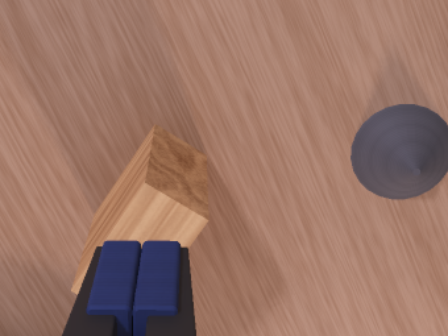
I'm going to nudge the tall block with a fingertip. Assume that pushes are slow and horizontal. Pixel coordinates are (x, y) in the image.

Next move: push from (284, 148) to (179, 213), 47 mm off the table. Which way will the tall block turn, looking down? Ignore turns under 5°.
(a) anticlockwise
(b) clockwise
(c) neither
c
